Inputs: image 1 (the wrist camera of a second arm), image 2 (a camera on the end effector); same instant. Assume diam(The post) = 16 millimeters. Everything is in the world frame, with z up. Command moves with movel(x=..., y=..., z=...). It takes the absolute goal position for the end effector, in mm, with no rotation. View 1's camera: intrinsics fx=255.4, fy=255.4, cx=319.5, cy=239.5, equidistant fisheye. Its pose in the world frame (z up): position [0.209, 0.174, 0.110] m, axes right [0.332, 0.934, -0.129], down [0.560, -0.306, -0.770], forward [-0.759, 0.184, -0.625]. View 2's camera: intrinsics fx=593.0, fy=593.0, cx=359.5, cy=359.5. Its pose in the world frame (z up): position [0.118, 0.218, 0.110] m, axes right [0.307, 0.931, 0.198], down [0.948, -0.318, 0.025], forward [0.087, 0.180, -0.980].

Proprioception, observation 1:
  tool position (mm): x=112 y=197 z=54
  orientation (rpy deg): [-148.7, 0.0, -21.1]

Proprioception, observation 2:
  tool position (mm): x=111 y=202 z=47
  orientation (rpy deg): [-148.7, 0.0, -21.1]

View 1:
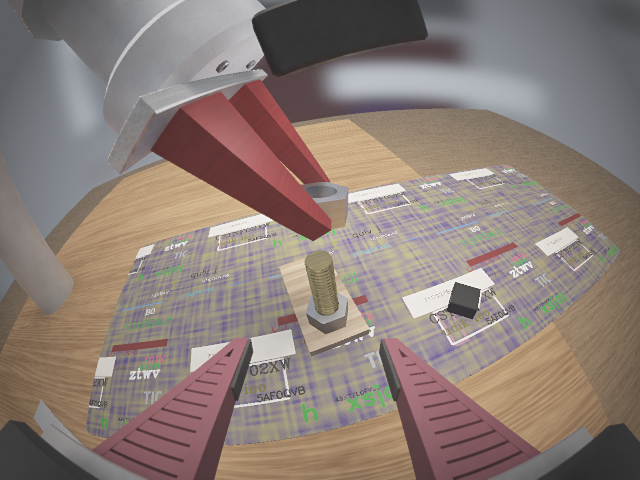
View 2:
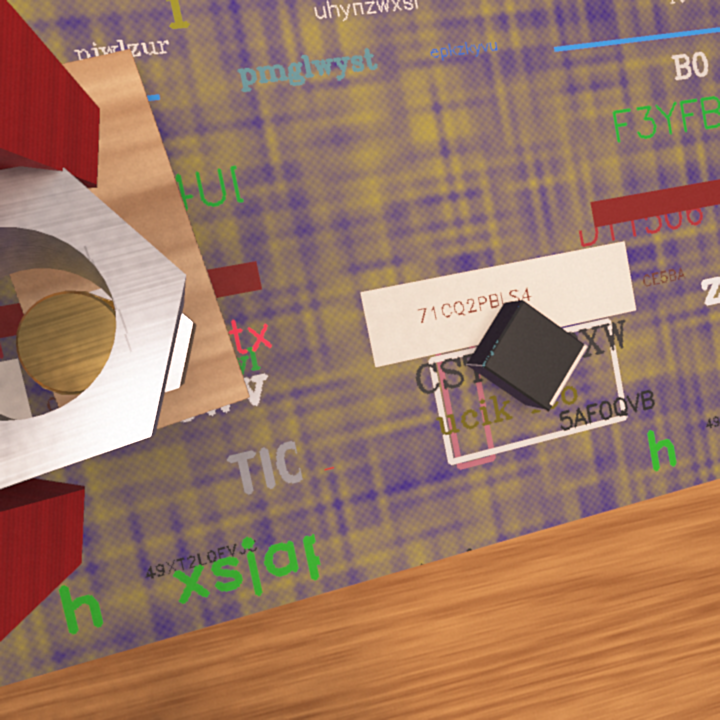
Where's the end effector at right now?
x=111 y=202 z=47
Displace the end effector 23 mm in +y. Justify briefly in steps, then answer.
Now at x=111 y=202 z=47
Move by x=0 y=23 z=0
x: 111 + 0 = 111
y: 202 + 23 = 225
z: 47 + 0 = 47
Answer: movel(x=111, y=225, z=47)
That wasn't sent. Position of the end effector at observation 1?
x=112 y=197 z=54
